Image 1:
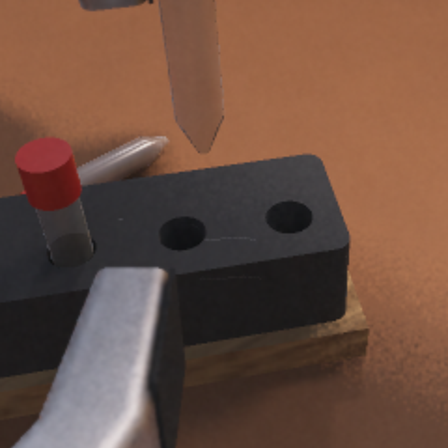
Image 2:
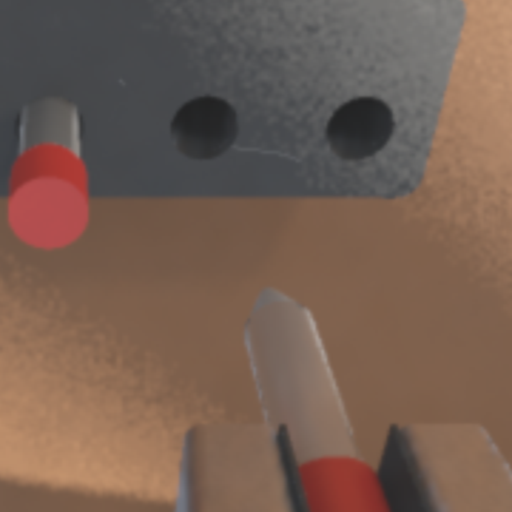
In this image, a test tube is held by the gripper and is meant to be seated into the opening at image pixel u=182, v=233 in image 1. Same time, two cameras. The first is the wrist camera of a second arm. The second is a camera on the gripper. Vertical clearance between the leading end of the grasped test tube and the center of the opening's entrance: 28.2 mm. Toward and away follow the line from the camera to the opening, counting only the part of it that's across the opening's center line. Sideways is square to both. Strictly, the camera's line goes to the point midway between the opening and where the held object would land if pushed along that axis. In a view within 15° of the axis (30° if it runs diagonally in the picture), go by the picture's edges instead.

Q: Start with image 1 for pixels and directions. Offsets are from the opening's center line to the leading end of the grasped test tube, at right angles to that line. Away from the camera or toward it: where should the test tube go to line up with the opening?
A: Away from it

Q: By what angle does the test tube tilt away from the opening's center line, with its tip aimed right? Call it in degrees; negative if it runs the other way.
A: 0.0

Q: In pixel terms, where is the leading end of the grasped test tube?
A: (203, 150)

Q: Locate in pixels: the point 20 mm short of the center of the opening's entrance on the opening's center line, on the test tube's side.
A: (170, 157)

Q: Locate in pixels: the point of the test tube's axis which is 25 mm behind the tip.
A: (188, 20)

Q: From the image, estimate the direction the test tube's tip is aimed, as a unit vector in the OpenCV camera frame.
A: [0.02, 0.72, 0.70]

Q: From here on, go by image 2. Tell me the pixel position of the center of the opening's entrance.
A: (204, 128)

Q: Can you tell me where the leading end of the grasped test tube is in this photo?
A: (268, 294)

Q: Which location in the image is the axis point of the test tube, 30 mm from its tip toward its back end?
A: (317, 458)

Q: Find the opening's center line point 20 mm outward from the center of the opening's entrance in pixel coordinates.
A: (223, 196)

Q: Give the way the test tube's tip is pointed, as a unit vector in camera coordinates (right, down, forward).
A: [0.00, -0.62, 0.78]

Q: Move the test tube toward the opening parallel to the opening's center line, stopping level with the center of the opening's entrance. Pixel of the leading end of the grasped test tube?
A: (236, 188)

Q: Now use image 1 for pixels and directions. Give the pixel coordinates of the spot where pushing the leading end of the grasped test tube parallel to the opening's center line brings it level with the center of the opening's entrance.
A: (216, 262)
